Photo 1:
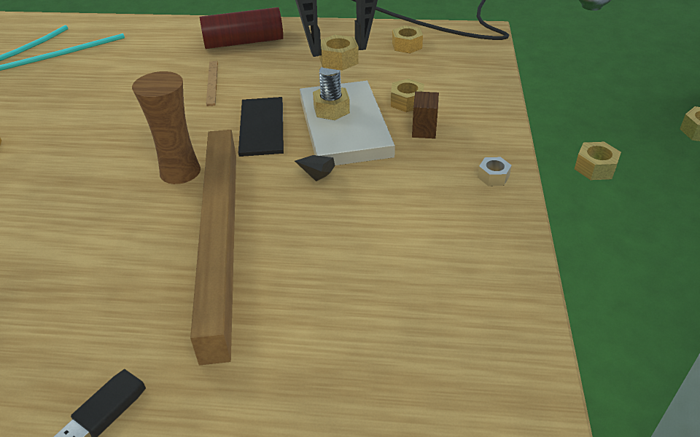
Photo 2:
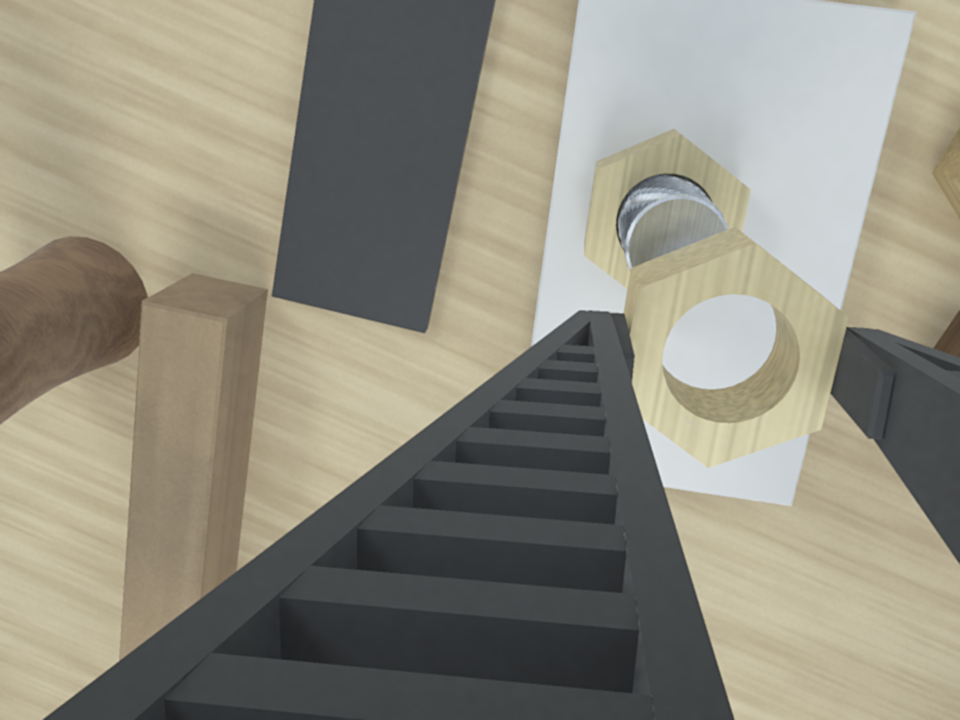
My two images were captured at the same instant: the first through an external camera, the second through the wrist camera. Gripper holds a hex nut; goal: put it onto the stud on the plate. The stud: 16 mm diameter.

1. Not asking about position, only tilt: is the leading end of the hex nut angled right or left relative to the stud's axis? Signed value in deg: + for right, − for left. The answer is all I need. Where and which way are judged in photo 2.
-0.7
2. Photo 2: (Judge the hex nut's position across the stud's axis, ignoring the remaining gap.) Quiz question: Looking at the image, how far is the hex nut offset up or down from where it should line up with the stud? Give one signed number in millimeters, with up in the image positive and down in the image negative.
-9.5 mm
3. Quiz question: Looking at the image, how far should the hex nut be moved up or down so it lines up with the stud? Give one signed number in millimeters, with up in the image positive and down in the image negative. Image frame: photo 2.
+9.5 mm
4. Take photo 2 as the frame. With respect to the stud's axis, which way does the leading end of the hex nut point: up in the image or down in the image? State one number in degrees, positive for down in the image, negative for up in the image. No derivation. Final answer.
1.4
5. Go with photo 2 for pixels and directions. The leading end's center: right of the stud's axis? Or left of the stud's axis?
Right
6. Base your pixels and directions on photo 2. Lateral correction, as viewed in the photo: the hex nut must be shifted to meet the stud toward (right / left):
Left
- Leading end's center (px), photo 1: [338, 61]
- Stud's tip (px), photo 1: [329, 69]
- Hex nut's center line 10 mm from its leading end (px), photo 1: [338, 48]
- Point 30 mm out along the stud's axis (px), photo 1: [327, 31]
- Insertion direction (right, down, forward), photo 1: [0.02, 0.74, 0.67]
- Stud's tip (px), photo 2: [678, 248]
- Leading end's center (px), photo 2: [714, 331]
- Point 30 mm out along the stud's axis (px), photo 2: [704, 299]
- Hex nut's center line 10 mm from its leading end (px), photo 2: [725, 352]
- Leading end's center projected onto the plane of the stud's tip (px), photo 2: [704, 311]
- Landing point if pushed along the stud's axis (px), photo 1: [339, 74]
